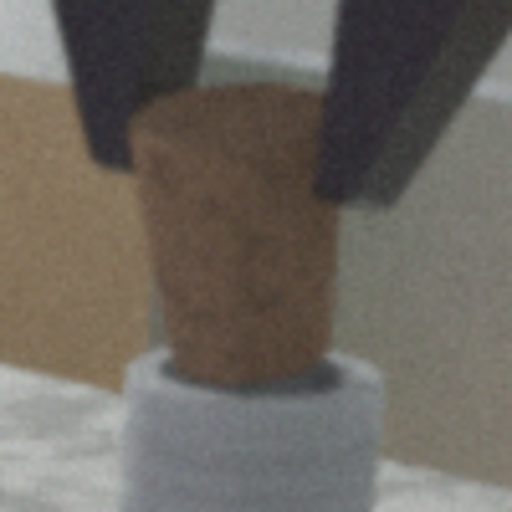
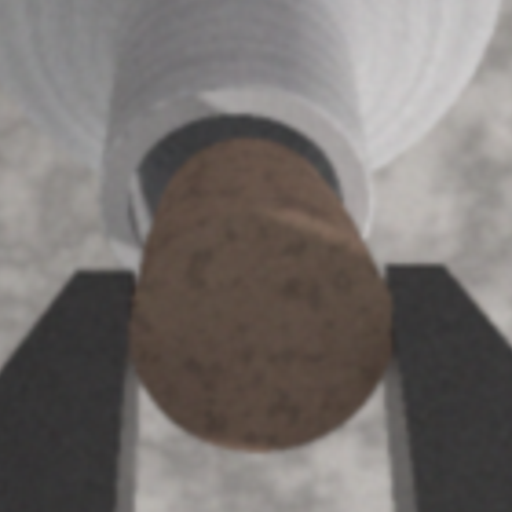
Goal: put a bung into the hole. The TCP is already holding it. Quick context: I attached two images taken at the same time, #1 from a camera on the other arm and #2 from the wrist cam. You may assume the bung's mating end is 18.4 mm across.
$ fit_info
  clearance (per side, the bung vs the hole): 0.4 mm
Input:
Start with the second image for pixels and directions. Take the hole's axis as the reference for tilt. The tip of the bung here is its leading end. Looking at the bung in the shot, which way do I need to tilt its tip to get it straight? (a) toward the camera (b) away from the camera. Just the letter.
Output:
a
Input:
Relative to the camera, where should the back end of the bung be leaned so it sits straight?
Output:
Away from the camera
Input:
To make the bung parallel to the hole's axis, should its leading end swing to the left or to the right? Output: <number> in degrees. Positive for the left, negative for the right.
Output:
-3
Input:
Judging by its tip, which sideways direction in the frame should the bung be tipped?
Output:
Right
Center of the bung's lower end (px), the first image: (252, 349)
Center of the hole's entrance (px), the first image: (257, 371)
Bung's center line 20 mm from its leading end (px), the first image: (236, 156)
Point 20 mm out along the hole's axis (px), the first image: (272, 168)
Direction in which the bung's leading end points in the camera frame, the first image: [0.03, 0.96, 0.27]
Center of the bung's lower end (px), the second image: (245, 222)
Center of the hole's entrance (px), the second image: (235, 207)
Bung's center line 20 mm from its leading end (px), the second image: (259, 312)
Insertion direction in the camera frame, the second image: [-0.01, -0.52, 0.86]
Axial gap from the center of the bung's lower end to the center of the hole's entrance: 1.9 mm
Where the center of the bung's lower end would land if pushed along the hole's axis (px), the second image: (245, 210)
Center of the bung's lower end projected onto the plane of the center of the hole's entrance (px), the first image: (250, 369)
